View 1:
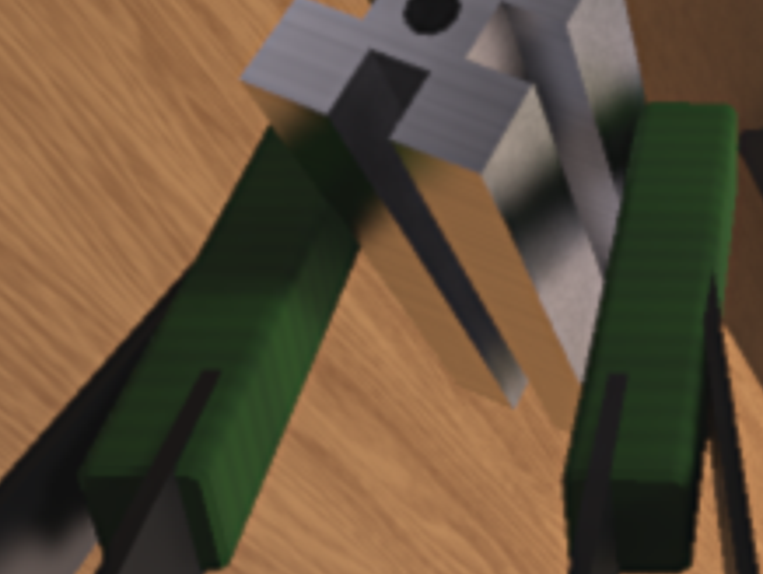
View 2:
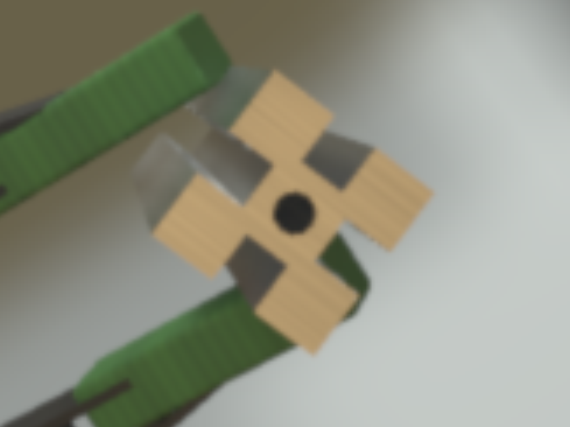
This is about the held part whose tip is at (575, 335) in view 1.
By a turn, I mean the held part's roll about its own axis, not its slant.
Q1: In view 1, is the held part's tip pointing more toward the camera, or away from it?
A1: Away

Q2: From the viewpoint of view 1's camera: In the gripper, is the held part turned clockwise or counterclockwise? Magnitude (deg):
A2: Clockwise, 20°

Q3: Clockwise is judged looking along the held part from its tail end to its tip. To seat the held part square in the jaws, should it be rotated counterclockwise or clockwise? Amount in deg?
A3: Counterclockwise, 20°
